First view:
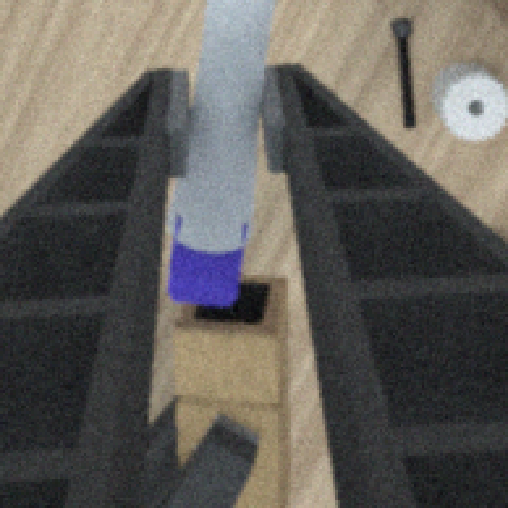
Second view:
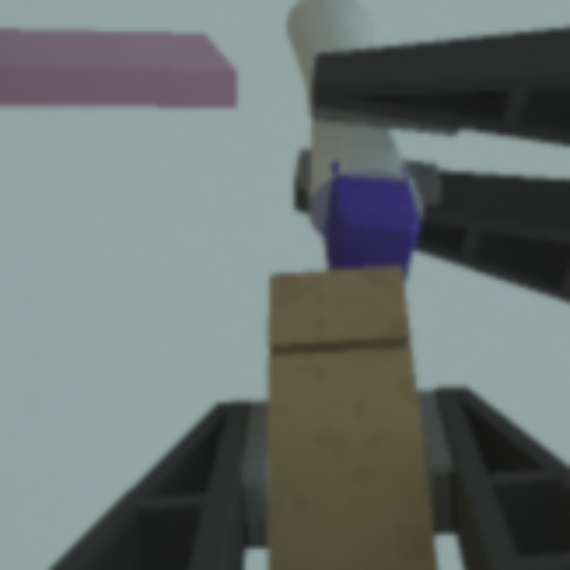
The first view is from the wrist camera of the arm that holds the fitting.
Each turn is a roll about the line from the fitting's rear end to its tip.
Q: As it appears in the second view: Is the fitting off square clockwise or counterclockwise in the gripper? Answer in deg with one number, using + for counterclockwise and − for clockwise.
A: -0.1

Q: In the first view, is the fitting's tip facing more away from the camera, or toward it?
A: Away
